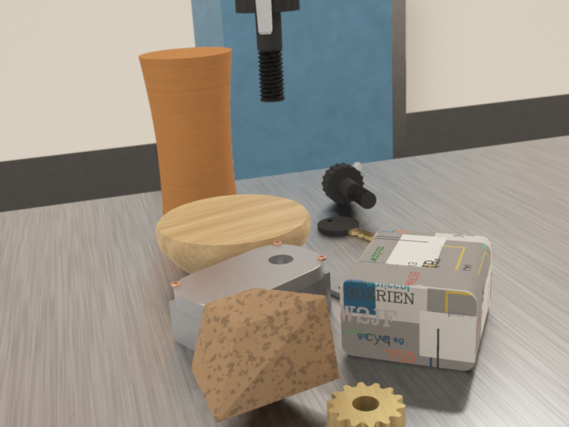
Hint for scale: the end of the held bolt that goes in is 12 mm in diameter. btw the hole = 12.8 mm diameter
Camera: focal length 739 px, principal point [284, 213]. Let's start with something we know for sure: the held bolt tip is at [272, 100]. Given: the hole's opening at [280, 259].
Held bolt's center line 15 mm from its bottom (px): [270, 67]
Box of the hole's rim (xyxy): [268, 254, 293, 264]
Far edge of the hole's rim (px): [280, 254]
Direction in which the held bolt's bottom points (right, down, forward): [0.05, 0.95, 0.31]
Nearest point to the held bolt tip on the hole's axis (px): [270, 99]
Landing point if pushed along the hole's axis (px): [282, 260]
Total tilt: 1°
